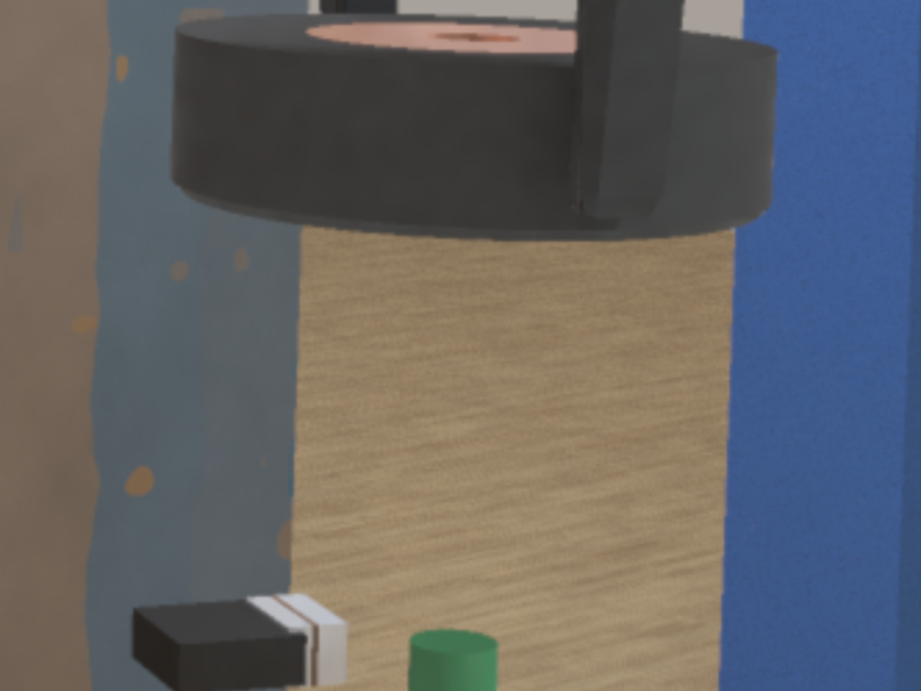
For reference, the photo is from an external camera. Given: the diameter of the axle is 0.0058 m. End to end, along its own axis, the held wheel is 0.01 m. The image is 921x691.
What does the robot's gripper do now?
It's lined up and straight, so guide it straight on.

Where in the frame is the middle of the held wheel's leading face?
(468, 198)

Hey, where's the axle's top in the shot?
(454, 641)

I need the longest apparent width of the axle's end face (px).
89 px

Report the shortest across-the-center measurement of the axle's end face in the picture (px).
24 px

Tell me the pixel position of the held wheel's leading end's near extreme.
(466, 241)

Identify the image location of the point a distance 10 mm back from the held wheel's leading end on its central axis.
(473, 45)

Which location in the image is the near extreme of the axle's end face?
(453, 653)

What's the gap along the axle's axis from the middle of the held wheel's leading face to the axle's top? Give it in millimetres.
29.1 mm

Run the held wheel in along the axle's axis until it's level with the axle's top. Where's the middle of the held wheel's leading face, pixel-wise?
(453, 641)

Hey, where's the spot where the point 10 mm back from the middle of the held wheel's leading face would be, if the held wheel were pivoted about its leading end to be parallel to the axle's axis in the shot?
(473, 44)
